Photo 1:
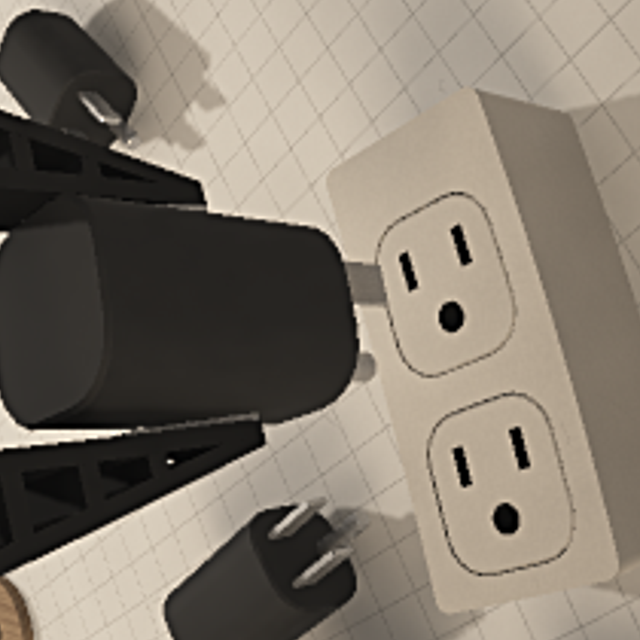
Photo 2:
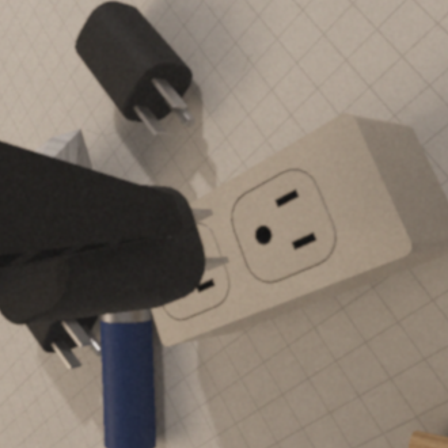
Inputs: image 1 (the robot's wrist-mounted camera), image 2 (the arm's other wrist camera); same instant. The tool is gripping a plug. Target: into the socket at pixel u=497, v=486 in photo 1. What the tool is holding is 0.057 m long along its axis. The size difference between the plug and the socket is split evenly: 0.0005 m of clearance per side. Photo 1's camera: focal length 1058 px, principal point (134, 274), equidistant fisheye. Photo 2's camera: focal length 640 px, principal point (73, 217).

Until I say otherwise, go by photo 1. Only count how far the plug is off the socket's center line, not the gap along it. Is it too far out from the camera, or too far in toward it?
Too far out from the camera, 3.2 mm.
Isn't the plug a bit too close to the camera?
No
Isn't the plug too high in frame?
Yes
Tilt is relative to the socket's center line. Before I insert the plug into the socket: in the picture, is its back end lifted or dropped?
Lifted
